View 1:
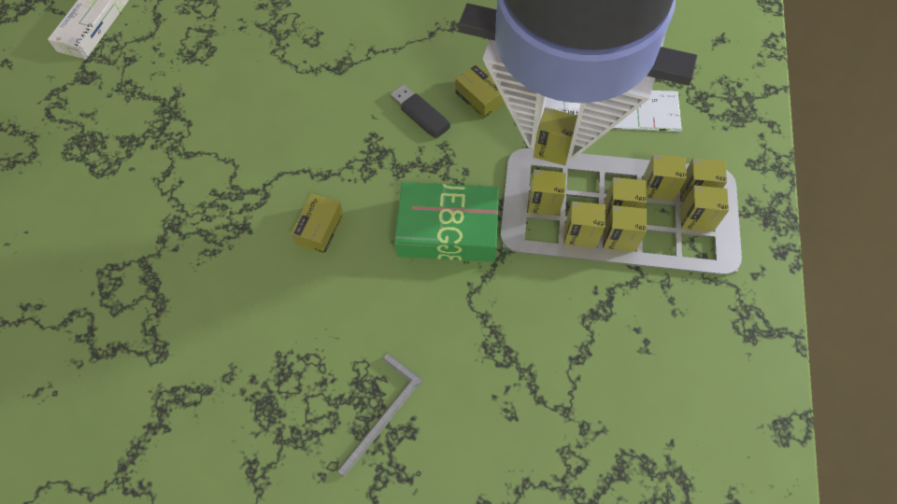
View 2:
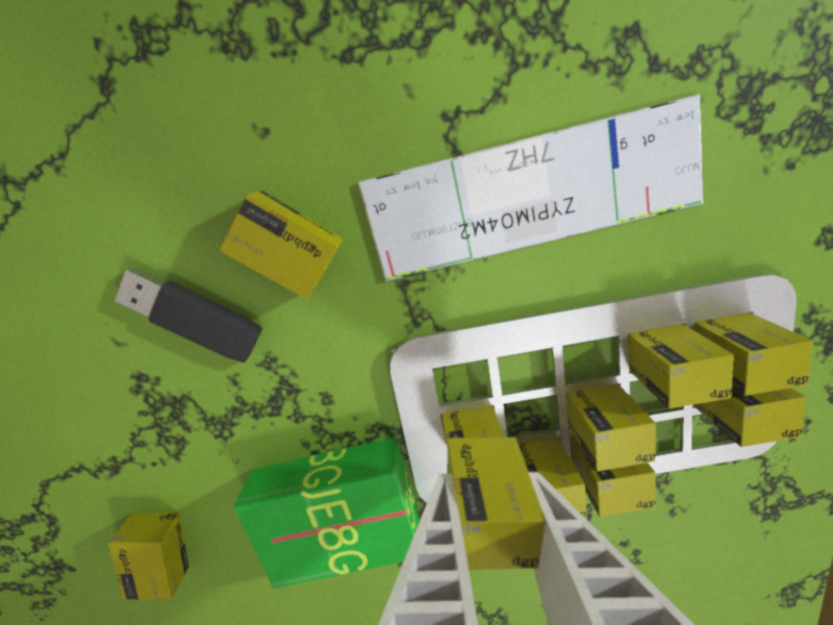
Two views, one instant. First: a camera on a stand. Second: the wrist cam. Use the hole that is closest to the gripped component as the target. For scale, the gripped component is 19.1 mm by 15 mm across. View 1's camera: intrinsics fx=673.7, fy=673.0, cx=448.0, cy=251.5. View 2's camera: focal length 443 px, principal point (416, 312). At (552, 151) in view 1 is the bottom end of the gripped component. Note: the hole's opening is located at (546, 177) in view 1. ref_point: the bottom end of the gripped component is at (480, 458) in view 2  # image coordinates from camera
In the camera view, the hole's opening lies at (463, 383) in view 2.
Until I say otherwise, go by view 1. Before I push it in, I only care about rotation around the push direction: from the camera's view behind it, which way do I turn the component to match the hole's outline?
Counterclockwise
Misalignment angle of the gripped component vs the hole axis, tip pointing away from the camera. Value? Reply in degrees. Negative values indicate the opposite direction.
2.7
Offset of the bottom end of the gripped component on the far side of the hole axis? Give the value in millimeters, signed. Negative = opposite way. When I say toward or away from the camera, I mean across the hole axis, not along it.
-5.3
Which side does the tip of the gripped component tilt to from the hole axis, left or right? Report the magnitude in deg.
right, 0.3°
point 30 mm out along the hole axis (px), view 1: (552, 149)
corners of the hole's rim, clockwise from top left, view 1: (531, 164), (562, 167), (561, 189), (529, 186)
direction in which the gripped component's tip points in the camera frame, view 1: [0.03, 0.40, 0.92]
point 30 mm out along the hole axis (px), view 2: (475, 431)
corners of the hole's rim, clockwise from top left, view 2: (431, 368), (487, 358), (493, 397), (439, 407)
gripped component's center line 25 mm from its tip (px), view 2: (496, 530)
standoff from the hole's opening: 35.6 mm
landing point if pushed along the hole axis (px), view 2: (464, 396)
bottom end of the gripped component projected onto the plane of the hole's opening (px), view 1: (545, 184)
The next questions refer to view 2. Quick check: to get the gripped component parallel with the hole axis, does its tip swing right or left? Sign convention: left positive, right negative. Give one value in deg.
0.8
